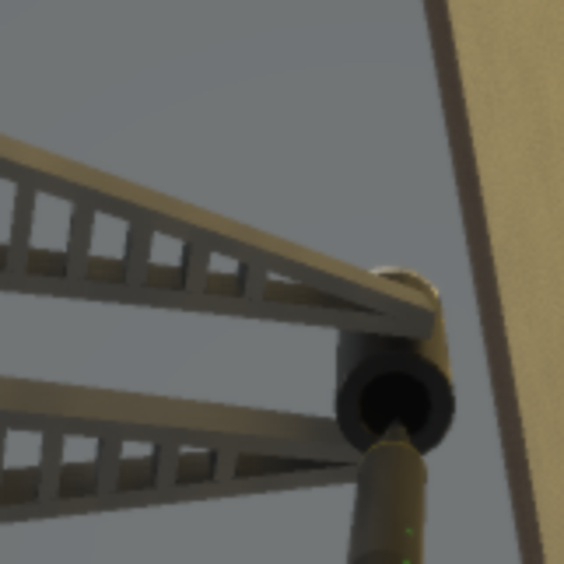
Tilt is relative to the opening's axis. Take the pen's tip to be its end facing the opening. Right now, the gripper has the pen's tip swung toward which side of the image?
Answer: Right
